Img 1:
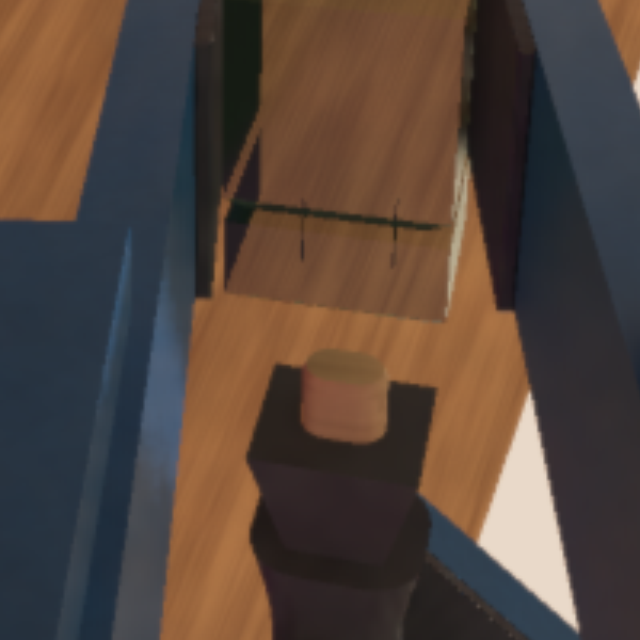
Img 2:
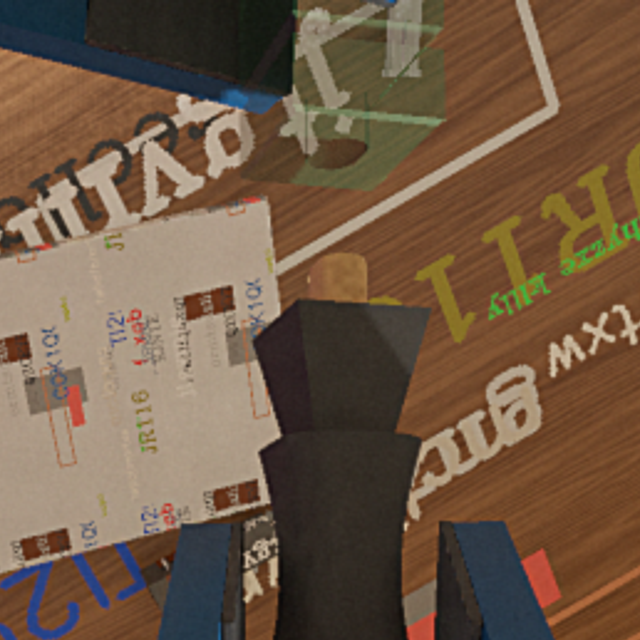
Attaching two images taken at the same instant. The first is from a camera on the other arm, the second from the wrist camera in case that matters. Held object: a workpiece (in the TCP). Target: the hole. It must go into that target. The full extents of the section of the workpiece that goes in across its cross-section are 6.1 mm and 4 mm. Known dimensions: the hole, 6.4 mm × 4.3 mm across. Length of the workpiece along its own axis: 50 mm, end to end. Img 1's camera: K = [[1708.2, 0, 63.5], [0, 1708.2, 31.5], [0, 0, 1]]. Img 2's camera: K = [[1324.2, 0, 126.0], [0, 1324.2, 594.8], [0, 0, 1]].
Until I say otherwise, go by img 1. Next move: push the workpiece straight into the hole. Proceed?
Yes. It's lined up and straight, so slide it straight in.
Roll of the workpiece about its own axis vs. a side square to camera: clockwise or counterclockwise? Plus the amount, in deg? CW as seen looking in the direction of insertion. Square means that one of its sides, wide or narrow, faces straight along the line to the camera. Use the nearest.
8° counterclockwise
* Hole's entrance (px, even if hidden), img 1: [347, 258]
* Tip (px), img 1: [345, 366]
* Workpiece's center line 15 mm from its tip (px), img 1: [340, 526]
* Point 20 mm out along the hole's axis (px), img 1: [341, 482]
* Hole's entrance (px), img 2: [336, 154]
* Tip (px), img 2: [337, 264]
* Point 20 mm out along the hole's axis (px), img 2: [337, 393]
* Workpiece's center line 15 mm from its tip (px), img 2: [338, 445]
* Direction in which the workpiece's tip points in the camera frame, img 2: [0.01, -1.00, 0.08]
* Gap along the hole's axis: 0.009 m
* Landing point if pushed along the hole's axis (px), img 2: [336, 154]
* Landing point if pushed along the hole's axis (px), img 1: [348, 258]
